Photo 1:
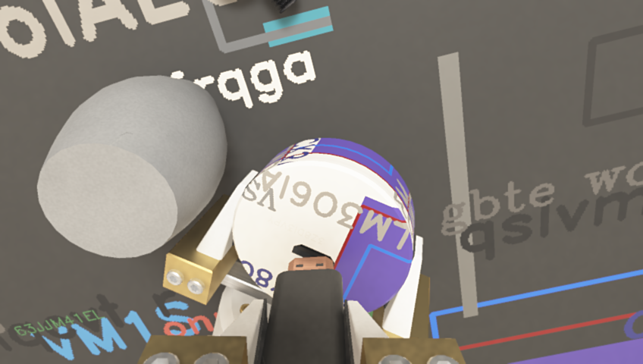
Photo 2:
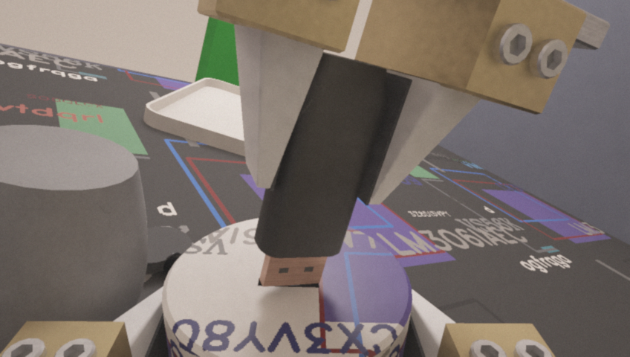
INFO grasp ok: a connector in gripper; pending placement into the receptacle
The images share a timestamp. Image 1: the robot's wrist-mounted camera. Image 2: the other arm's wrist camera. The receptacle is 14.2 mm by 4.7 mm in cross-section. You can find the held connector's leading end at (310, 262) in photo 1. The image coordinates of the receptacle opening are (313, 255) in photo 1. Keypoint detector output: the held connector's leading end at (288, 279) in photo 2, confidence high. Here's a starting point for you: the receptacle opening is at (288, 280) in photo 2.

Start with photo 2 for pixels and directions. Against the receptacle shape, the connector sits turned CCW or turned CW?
CCW
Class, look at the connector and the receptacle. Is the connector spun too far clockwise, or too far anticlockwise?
anticlockwise
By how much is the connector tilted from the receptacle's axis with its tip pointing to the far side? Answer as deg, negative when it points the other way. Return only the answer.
-2.4
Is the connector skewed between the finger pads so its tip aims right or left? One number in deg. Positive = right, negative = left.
2.3
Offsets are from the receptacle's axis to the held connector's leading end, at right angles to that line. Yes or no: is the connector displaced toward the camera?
Yes
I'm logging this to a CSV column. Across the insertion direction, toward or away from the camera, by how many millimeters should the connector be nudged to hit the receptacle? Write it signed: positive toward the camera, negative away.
-1.7
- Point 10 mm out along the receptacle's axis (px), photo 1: (305, 275)
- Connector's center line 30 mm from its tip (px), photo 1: (305, 337)
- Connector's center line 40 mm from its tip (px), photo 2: (335, 110)
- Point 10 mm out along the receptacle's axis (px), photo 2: (289, 244)
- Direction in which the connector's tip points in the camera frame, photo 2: [-0.25, 0.91, 0.33]
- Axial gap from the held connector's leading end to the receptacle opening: 1.6 mm
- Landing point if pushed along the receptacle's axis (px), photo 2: (288, 285)
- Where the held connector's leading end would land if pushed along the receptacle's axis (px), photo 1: (312, 259)
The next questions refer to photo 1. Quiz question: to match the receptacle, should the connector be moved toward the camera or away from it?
Toward it
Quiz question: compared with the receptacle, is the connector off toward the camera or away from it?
Away from it
